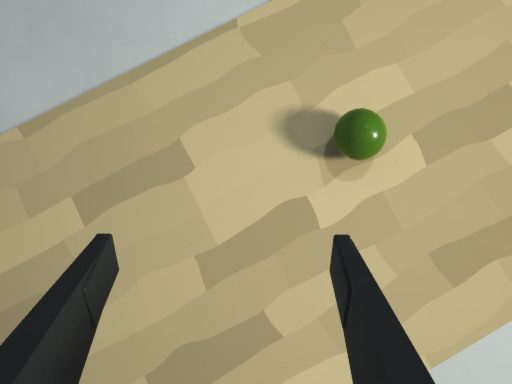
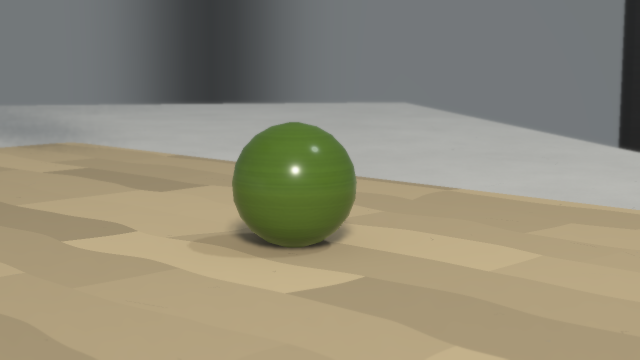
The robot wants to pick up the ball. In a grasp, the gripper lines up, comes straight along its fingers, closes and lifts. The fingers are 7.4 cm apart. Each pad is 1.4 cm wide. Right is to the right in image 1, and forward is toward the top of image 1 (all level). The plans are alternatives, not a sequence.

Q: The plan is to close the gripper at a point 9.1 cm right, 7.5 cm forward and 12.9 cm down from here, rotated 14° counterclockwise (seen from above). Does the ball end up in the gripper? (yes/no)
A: no

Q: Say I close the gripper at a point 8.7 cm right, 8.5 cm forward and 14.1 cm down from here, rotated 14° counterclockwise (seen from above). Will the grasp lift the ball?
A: Yes

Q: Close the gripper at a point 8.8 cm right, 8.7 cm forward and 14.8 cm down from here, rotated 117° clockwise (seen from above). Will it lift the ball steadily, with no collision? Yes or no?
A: Yes
